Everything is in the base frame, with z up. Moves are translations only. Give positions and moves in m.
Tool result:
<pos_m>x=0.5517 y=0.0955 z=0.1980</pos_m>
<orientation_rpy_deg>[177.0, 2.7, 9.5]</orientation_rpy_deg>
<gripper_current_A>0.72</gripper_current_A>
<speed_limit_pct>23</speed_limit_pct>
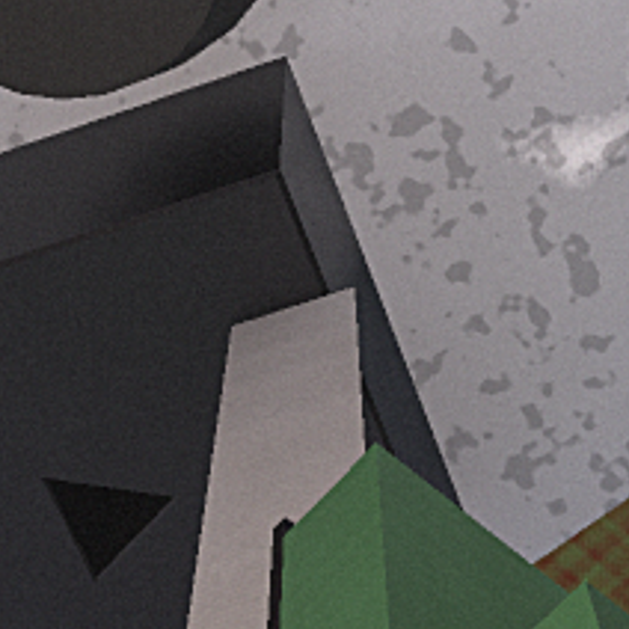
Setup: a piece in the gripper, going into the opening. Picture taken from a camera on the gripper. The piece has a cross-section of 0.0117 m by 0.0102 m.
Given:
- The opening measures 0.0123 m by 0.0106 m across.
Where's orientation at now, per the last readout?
[177.0, 2.7, 9.5]

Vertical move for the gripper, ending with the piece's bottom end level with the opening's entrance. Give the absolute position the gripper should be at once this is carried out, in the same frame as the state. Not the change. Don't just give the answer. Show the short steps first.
Now at x=0.5517 y=0.0955 z=0.1980
Move by x=0.0000 y=0.0000 z=-0.0006
x: 0.5517 + 0.0000 = 0.5517
y: 0.0955 + 0.0000 = 0.0955
z: 0.1980 - 0.0006 = 0.1974
=> x=0.5517 y=0.0955 z=0.1974
